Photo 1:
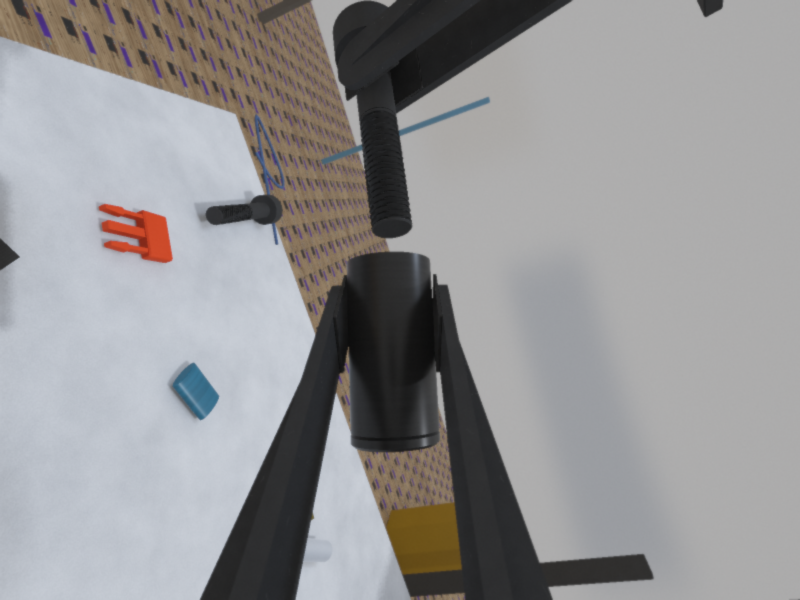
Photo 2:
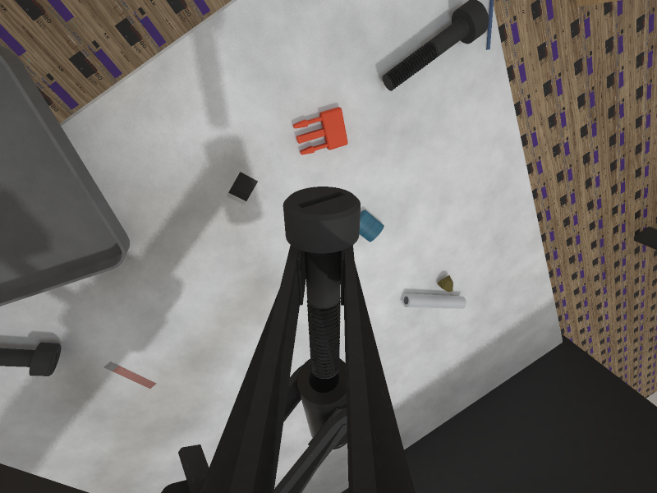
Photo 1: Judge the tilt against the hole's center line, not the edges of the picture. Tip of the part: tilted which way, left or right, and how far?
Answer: 4° to the right

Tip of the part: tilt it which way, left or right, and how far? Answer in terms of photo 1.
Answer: 4° to the left

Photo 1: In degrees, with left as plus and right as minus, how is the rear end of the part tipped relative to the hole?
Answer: +4°

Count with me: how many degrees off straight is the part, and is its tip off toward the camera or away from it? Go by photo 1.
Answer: 8 degrees, toward the camera.

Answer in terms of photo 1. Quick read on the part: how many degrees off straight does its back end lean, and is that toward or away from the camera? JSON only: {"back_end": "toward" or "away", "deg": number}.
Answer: {"back_end": "away", "deg": 8}

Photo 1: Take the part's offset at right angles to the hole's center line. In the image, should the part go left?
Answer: Yes

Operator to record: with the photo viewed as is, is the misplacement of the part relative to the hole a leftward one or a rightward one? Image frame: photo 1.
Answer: Rightward
